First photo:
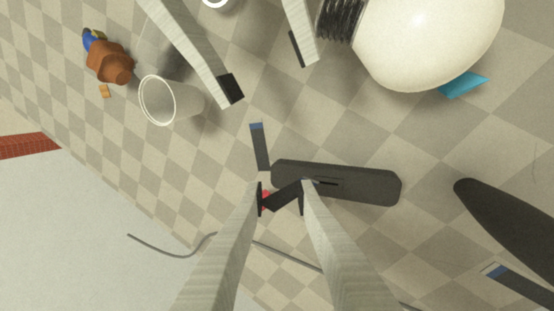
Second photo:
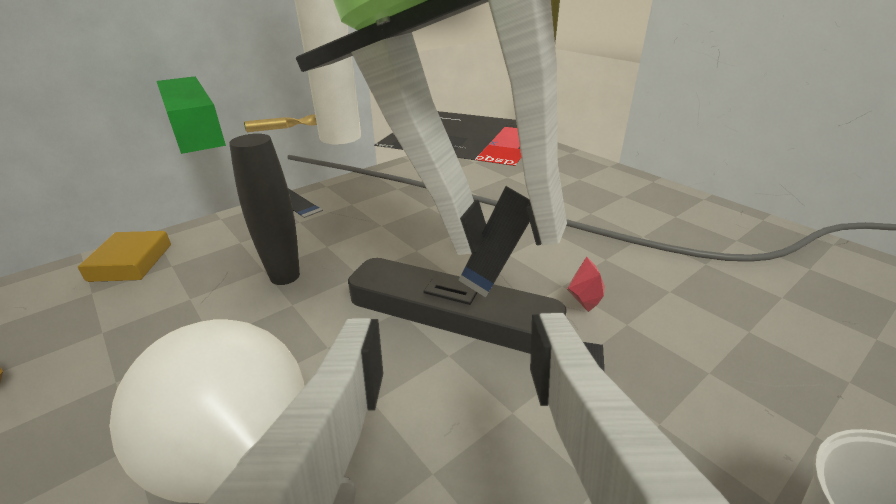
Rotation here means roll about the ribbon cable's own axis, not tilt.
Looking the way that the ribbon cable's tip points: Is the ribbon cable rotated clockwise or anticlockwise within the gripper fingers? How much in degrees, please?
Clockwise, 7 degrees

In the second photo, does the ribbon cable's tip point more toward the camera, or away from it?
Away
